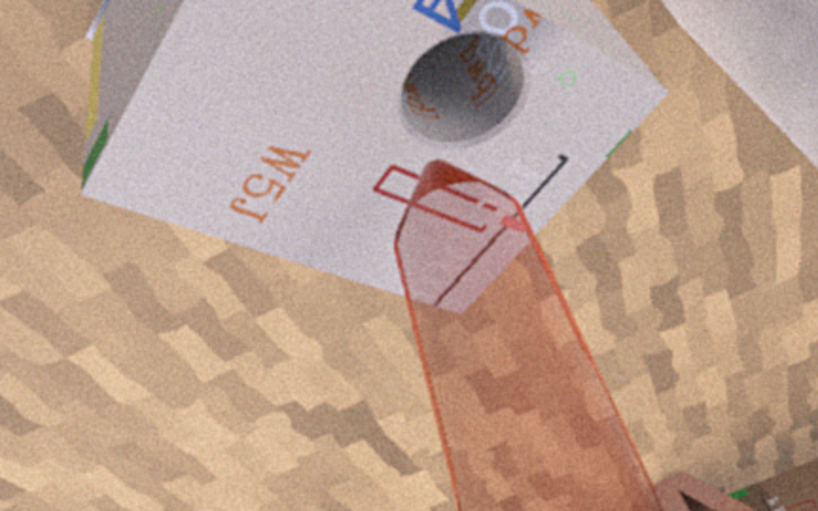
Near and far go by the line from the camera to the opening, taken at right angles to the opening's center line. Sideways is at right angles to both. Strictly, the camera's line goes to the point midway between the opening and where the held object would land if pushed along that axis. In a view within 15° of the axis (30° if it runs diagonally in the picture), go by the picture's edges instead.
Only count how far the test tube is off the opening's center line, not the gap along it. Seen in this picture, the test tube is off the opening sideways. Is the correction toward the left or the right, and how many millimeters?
Toward the right, 13.2 mm
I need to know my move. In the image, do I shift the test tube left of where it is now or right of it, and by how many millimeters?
Right of it, 13.2 mm
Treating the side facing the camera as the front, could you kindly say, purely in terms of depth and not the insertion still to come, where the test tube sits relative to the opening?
Behind it
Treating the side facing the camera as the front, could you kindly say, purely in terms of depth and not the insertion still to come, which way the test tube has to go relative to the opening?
Toward the front
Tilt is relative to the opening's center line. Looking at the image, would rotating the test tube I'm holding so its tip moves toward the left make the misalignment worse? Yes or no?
No
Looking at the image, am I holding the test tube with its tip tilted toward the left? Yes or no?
No
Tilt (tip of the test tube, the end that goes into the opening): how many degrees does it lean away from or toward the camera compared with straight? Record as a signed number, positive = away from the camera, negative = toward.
7°
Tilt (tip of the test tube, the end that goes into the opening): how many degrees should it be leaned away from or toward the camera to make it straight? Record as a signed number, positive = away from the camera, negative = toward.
-7°
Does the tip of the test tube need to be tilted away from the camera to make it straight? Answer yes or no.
no
